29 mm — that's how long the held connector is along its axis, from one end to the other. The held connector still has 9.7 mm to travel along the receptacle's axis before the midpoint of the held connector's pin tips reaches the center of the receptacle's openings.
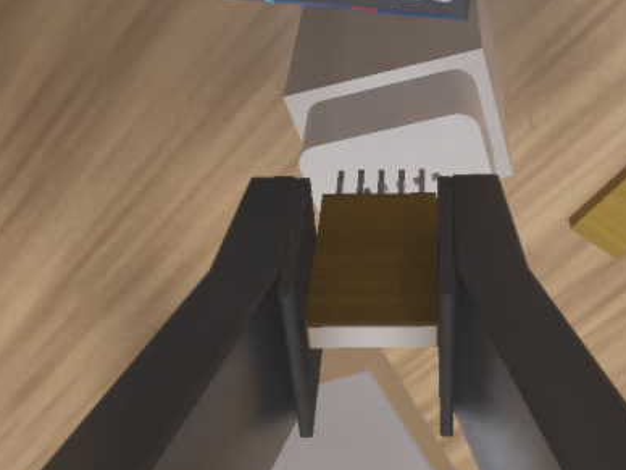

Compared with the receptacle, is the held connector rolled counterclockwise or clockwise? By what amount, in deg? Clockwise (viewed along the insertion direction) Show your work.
Across its tip, its midline runs from (338, 172) to (425, 171)
Matched to the receptacle, that would run from (340, 181) to (423, 162)
So it's rolled about 14° clockwise
=> 14 degrees clockwise

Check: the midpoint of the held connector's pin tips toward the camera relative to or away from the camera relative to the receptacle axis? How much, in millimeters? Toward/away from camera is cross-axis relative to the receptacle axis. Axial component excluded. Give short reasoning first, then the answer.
Tip at (381, 172), receptacle at (400, 184)
Gap along the axis ≈ 9.7 mm
Pushed straight in, it lands at (384, 130)
Its miss has a component of 53.9 px toward the camera
Scale that way ≈ 6.08 px/mm
Offset = 53.9 / 6.08 = 8.9 mm
=> 8.9 mm toward
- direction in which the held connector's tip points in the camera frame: [0.01, -0.66, 0.75]
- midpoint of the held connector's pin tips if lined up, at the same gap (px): (399, 228)
